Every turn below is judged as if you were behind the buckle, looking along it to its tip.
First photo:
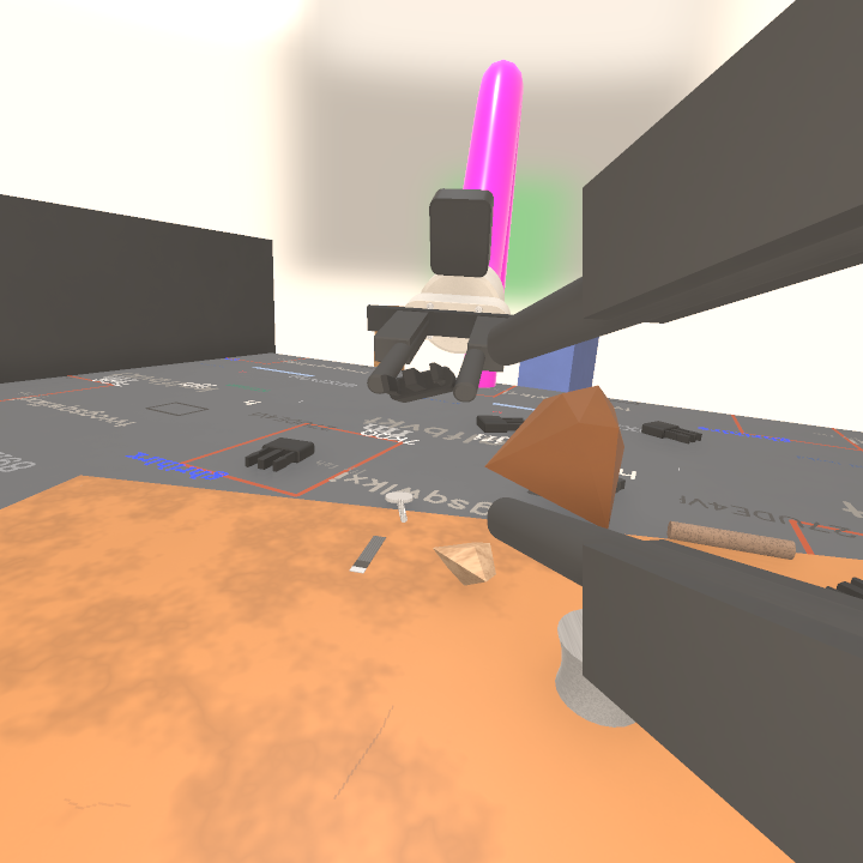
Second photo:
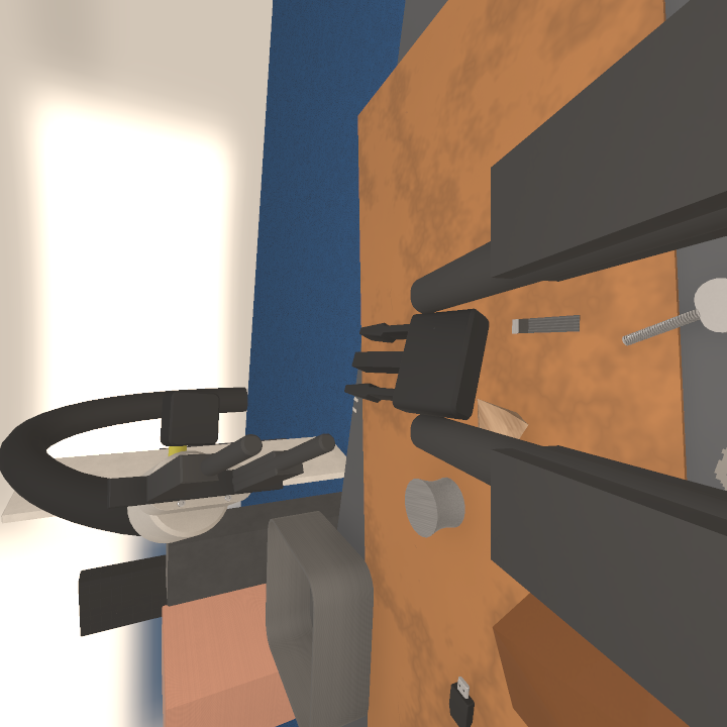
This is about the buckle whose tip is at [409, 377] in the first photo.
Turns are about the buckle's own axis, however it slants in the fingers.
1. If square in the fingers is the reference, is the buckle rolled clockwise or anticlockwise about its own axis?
clockwise
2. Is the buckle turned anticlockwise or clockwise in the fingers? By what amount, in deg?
clockwise, 19 deg
